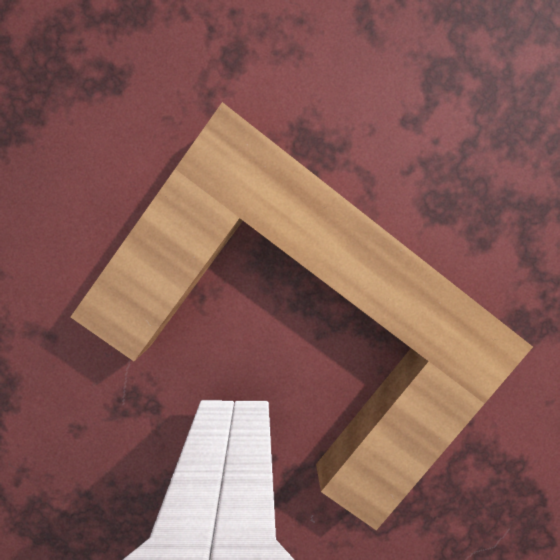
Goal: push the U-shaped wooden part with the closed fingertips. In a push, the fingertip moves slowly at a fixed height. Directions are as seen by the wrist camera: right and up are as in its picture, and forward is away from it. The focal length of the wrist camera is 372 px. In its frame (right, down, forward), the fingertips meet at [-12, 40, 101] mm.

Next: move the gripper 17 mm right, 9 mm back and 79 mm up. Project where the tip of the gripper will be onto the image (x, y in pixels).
[300, 120]

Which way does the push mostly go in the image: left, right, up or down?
up

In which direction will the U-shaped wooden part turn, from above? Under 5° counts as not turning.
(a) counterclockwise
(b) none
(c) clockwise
c

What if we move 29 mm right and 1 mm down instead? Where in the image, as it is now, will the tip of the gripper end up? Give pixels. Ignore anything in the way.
[342, 428]
